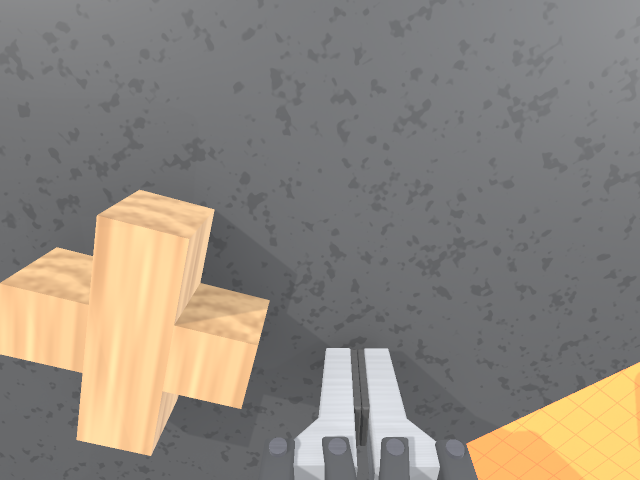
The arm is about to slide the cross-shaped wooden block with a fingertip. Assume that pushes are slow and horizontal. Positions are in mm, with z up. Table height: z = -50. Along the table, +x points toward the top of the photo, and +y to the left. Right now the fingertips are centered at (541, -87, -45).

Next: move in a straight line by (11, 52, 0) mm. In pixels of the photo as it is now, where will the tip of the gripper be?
(199, 338)

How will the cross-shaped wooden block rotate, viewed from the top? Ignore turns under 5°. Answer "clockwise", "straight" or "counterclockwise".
clockwise
